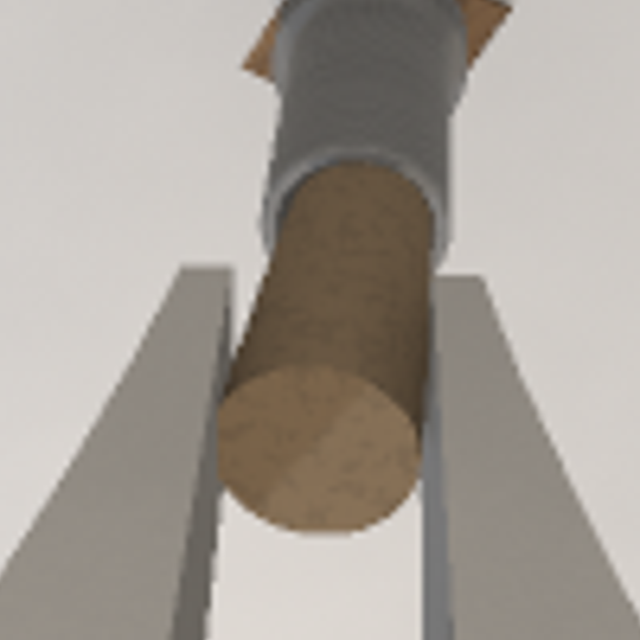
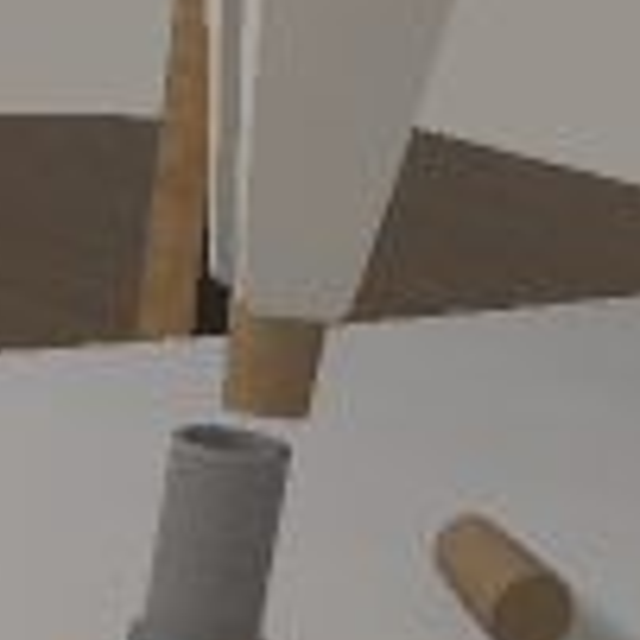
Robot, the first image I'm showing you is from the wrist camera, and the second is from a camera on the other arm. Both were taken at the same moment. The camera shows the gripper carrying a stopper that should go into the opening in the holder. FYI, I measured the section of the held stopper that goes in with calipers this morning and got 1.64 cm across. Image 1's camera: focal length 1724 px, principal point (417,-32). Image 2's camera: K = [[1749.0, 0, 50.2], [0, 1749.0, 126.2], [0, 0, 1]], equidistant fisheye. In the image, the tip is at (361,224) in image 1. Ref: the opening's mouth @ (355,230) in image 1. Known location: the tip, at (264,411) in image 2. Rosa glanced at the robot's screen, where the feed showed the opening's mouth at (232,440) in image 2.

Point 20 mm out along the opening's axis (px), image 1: (344,351)
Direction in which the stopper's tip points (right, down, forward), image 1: [0.08, -0.42, 0.91]
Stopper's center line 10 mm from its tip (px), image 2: (273,350)
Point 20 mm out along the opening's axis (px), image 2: (250,321)
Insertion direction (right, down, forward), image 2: [-0.13, 0.99, 0.07]
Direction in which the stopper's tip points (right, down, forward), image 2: [-0.13, 0.99, 0.00]
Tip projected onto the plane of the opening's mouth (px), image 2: (259,444)
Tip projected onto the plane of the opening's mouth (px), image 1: (363,194)
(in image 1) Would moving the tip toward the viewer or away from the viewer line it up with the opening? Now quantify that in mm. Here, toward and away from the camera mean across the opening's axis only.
4.5 mm away
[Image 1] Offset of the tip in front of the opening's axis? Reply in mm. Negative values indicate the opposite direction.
+4.5
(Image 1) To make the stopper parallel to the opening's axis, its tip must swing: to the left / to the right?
Left
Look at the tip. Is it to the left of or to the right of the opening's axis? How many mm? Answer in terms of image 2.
4.5 mm right
